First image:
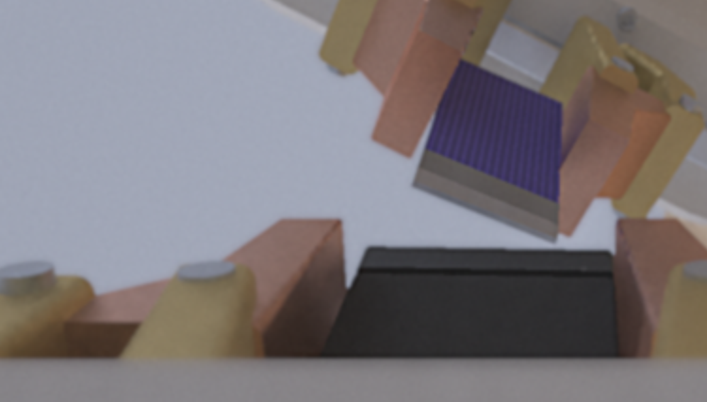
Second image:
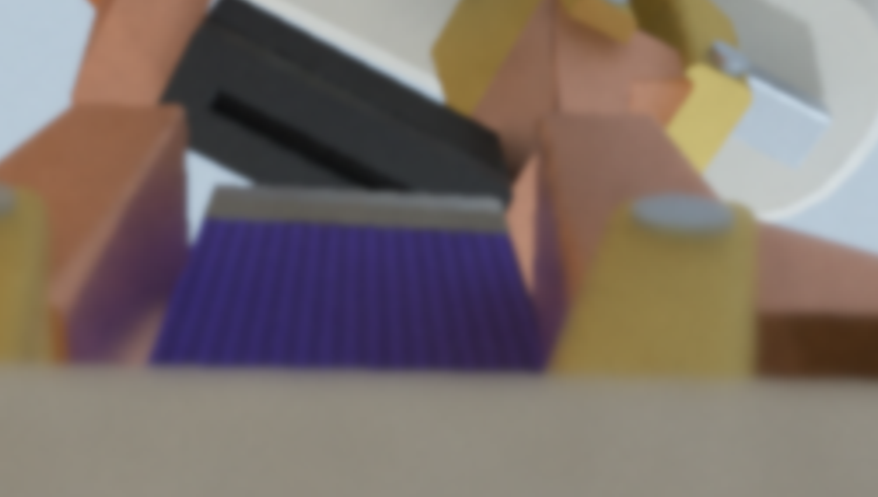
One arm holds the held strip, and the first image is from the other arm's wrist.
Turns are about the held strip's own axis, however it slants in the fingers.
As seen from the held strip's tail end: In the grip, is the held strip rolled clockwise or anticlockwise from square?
Clockwise

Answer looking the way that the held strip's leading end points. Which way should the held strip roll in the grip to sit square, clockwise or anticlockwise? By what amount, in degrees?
Anticlockwise, 3°

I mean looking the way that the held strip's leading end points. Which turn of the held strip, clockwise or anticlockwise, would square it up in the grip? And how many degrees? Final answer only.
Anticlockwise, 3°
